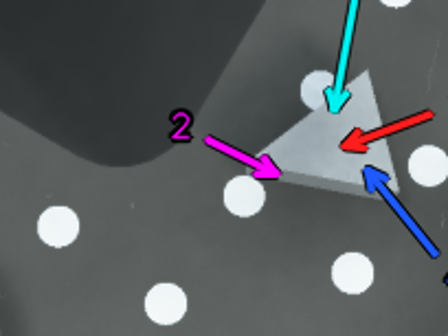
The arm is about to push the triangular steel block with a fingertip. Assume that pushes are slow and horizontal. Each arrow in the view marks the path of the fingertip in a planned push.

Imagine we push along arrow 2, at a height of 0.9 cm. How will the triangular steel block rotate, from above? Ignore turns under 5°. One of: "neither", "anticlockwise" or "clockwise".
anticlockwise
